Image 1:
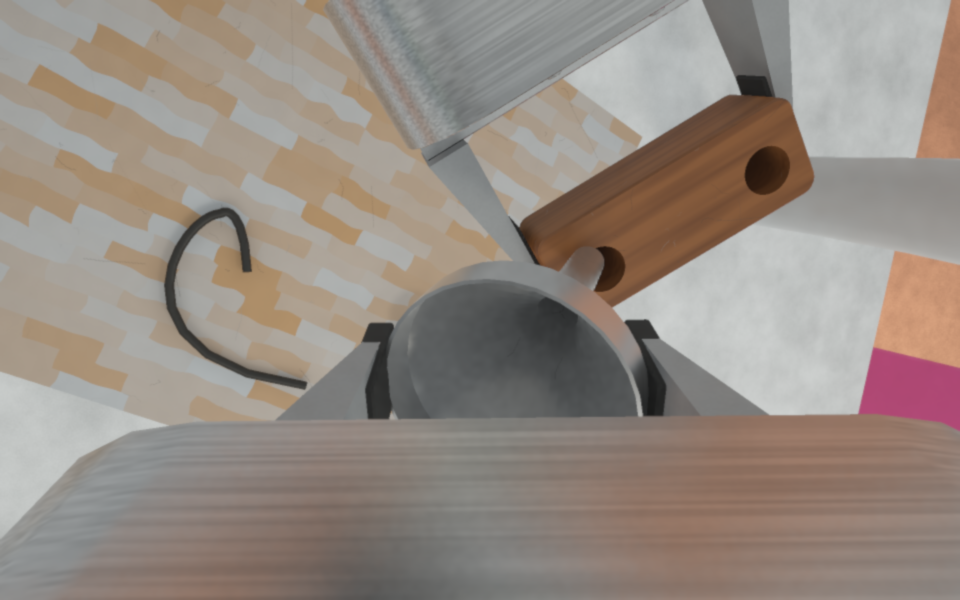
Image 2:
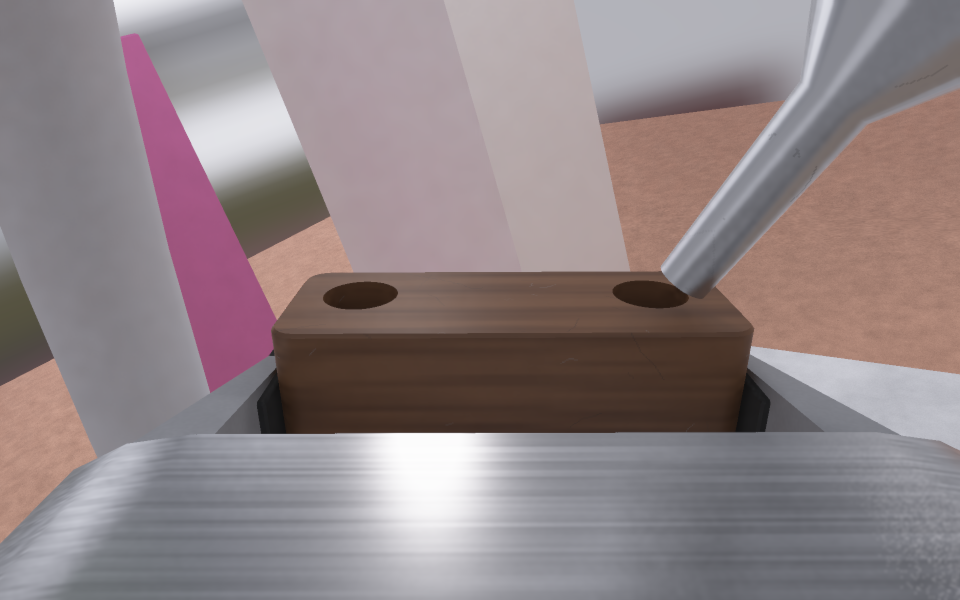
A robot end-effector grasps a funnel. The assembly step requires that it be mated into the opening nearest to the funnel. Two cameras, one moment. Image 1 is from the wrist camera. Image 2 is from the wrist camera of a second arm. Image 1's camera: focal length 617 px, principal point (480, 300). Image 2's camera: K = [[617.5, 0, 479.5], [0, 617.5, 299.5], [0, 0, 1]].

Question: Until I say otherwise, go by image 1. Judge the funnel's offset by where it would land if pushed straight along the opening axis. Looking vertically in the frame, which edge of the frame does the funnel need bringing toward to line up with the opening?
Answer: The bottom edge

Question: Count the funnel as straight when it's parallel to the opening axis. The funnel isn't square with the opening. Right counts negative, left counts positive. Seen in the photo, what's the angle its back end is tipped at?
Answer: 30°

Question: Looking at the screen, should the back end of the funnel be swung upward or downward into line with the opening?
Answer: upward

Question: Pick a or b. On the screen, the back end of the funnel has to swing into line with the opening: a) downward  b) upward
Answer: b

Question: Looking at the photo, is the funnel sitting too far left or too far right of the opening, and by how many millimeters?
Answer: Too far left, 7 mm

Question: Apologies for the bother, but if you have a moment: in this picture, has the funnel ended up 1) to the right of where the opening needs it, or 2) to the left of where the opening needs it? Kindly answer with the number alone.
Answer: 2

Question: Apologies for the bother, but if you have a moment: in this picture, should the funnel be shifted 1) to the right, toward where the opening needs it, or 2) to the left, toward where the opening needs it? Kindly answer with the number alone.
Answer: 1
